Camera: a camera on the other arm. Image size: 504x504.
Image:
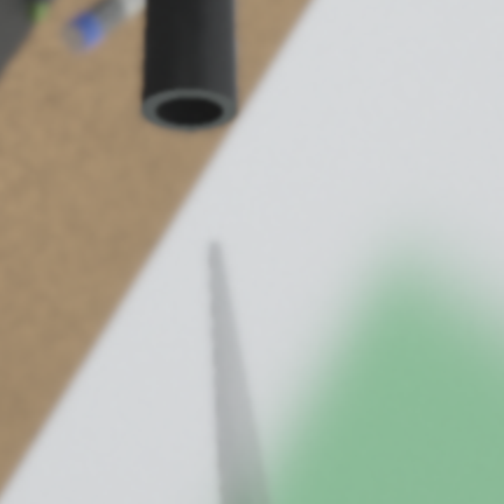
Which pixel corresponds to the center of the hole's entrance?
[189, 111]

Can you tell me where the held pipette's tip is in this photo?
[214, 242]

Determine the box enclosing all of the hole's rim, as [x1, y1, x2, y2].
[154, 96, 224, 126]

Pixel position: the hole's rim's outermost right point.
[224, 111]

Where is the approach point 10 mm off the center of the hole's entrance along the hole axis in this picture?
[188, 187]

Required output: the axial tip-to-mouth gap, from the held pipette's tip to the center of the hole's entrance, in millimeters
18.0 mm

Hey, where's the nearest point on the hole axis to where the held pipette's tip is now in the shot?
[188, 253]

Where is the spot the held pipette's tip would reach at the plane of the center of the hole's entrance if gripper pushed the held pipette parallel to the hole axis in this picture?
[213, 99]

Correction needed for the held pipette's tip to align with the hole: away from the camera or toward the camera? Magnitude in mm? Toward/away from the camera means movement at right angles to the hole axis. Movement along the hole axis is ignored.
Away, 3.7 mm

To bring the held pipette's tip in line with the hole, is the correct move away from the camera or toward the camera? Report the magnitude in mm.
Away, 3.7 mm

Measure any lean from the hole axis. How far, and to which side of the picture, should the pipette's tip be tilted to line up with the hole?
6° to the right

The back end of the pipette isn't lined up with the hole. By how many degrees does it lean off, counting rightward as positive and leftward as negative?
+6°

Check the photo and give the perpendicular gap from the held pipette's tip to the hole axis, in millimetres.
4.8 mm

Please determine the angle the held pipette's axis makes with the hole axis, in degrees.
7 degrees
